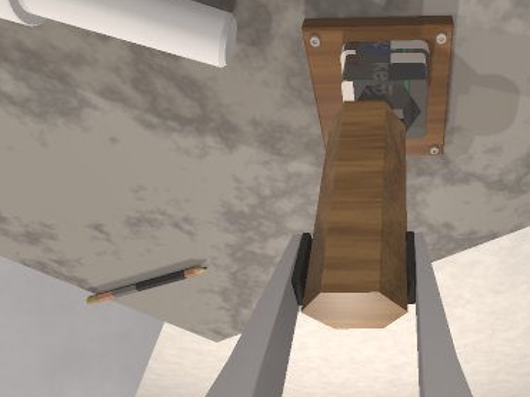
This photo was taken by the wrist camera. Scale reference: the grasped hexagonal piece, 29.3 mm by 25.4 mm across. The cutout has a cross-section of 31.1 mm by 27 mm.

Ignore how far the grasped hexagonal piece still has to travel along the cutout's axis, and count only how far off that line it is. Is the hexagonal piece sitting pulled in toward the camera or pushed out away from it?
Pulled in toward the camera, 8 mm.
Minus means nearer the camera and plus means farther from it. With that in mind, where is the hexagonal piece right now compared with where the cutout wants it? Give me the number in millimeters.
-8 mm
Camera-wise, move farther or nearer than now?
Farther
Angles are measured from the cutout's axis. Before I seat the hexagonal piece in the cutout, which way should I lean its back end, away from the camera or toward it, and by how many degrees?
Toward the camera, by 5 degrees.
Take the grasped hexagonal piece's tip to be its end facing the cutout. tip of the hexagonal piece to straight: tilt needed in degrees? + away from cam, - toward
+5°
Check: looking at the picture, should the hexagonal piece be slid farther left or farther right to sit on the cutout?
Farther right
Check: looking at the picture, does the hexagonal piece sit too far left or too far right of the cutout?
Too far left
